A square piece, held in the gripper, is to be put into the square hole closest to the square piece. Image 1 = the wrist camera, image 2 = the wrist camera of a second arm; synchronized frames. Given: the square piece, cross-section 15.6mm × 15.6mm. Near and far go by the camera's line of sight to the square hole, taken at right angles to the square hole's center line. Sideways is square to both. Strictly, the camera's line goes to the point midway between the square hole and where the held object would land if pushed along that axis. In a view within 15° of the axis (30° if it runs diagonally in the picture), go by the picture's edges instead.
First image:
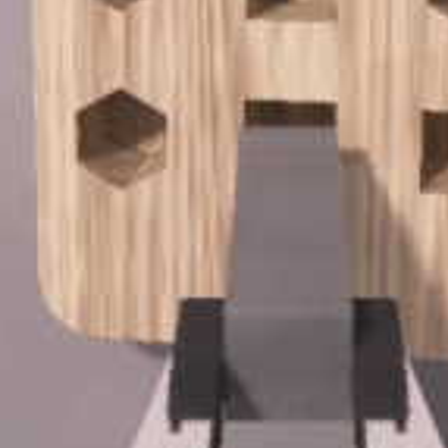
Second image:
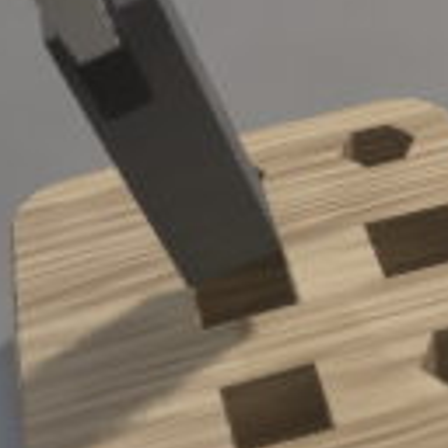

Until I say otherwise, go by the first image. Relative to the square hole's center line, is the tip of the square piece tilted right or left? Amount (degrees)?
9.3° left
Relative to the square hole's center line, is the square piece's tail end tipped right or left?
Right
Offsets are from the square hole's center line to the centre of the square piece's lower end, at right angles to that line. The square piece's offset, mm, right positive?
0.9 mm
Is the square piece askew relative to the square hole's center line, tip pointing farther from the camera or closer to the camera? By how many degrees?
9.0° closer
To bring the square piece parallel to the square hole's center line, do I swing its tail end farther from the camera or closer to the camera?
Closer
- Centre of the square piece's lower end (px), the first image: (288, 168)
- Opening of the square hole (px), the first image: (290, 146)
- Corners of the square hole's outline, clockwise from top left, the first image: (244, 99), (337, 103), (335, 192), (244, 188)
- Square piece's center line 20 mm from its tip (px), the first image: (288, 236)
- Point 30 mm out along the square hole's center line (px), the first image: (268, 205)
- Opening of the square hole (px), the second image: (241, 285)
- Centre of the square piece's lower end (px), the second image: (226, 235)
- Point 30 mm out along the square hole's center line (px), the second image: (204, 128)
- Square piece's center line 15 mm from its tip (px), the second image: (189, 168)
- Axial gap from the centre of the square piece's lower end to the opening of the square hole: 10.8 mm
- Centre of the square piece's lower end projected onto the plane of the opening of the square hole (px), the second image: (239, 288)
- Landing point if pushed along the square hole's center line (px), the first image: (294, 149)
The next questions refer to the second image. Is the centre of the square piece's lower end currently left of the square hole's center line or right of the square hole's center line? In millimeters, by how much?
0.5 mm left
